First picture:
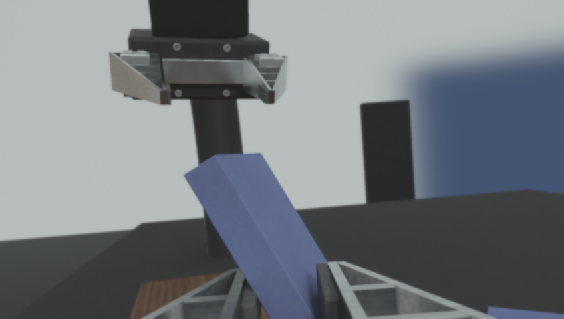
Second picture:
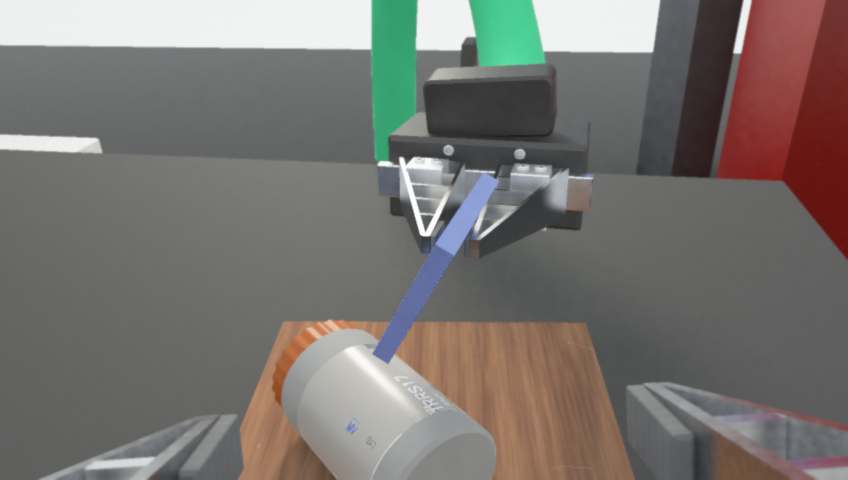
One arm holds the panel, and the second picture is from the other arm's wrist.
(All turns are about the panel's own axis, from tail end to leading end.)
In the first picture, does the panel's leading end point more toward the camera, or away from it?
Away
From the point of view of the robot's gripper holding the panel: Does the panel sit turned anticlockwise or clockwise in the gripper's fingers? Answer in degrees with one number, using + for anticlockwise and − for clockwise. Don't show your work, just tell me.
+27.3
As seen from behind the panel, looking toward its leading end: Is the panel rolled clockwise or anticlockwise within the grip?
Anticlockwise
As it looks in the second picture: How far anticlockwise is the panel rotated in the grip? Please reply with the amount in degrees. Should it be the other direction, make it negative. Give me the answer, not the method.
-27.3
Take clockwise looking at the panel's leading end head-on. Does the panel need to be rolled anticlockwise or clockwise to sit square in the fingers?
Anticlockwise
